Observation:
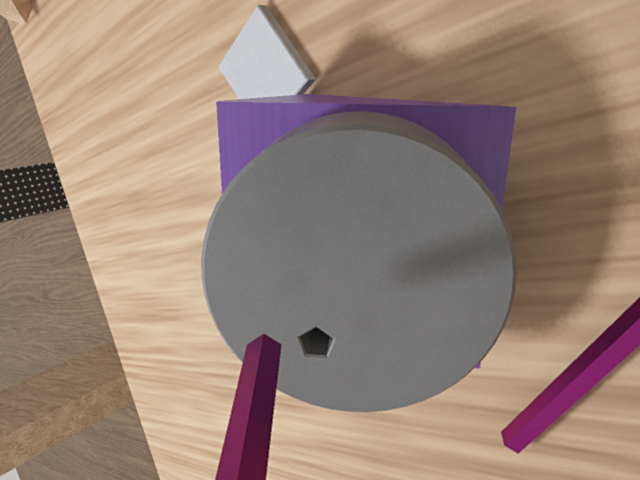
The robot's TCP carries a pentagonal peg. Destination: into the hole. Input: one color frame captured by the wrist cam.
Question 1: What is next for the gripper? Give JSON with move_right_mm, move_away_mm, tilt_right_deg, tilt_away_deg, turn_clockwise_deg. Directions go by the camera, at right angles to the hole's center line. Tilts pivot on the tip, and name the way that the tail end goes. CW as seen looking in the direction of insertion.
{"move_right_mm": 13.9, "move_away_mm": 6.6, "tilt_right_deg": -6, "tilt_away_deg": 1, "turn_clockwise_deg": 0}

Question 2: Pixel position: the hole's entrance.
[316, 343]

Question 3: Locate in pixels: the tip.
[264, 349]

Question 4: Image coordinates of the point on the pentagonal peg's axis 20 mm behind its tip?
[256, 397]

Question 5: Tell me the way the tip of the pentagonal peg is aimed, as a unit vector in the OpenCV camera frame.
[-0.01, -0.35, 0.94]

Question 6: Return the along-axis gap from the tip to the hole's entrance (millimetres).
20.2

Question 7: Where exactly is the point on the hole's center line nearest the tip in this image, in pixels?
[308, 383]

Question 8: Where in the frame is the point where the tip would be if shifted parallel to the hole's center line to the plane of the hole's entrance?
[277, 313]

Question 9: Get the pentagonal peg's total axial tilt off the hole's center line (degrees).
6
